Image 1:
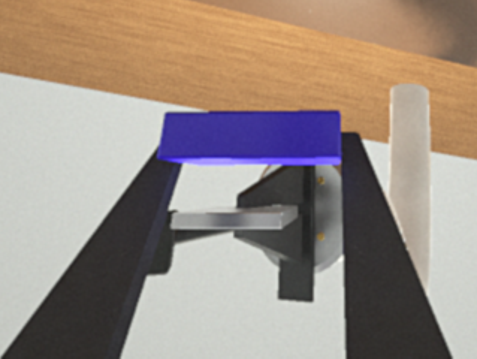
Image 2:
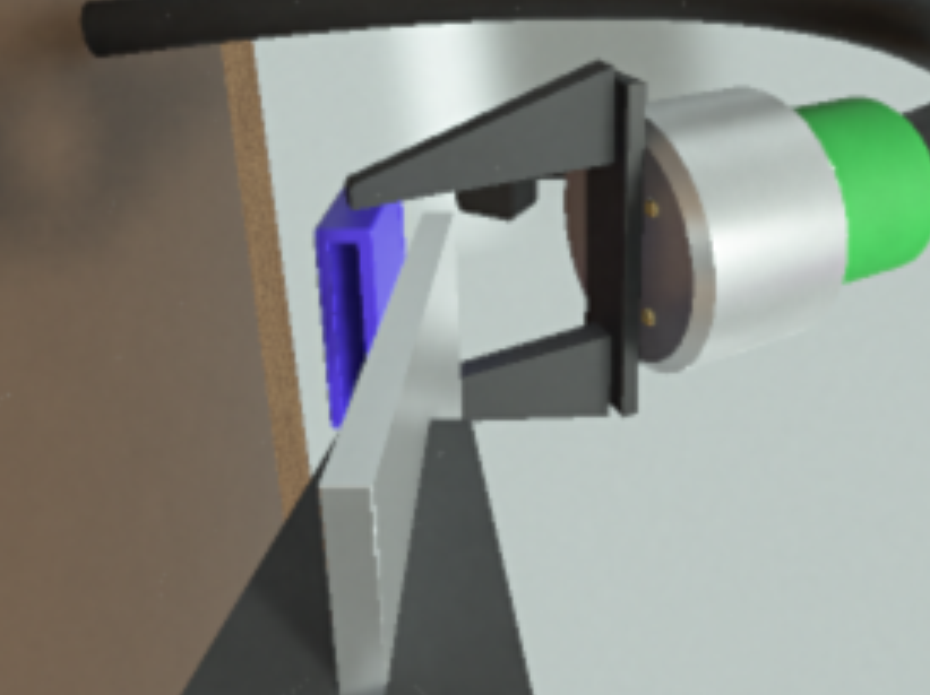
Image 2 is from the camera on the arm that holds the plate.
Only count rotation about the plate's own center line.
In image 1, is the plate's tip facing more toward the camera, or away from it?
toward
